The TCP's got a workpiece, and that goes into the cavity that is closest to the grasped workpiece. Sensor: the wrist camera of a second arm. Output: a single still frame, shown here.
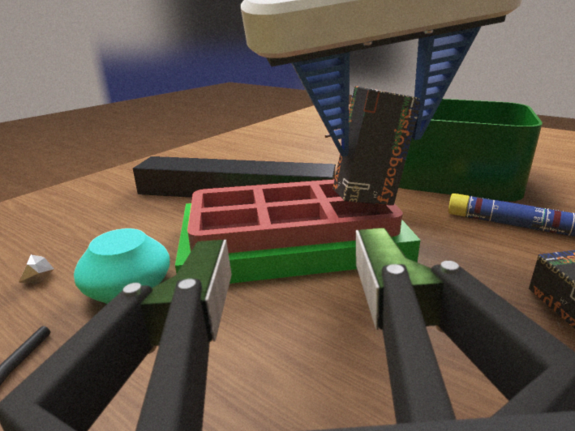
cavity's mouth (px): (360, 207)
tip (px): (362, 197)
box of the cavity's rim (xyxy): [328, 197, 393, 218]
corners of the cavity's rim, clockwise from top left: (328, 201), (379, 197), (393, 213), (338, 218)
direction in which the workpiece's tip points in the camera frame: [-0.17, 0.93, 0.31]
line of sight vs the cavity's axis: 65 deg
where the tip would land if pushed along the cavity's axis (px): (361, 205)
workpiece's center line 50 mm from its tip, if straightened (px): (367, 126)
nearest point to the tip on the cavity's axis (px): (360, 199)
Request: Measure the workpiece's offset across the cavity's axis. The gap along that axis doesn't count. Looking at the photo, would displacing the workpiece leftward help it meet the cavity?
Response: Yes
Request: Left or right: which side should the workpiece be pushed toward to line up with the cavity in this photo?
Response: left
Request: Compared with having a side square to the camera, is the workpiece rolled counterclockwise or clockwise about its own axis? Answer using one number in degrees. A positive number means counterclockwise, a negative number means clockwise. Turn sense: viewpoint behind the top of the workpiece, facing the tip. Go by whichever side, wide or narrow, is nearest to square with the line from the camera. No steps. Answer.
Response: 26
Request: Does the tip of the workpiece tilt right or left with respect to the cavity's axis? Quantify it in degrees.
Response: left, 9 deg
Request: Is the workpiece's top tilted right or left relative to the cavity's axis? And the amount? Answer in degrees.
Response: right, 9 deg
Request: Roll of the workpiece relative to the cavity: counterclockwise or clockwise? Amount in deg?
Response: counterclockwise, 3 deg
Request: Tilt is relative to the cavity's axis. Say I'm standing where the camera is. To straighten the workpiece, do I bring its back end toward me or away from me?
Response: Toward
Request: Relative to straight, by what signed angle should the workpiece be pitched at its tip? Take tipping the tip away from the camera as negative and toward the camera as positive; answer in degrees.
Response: -8°
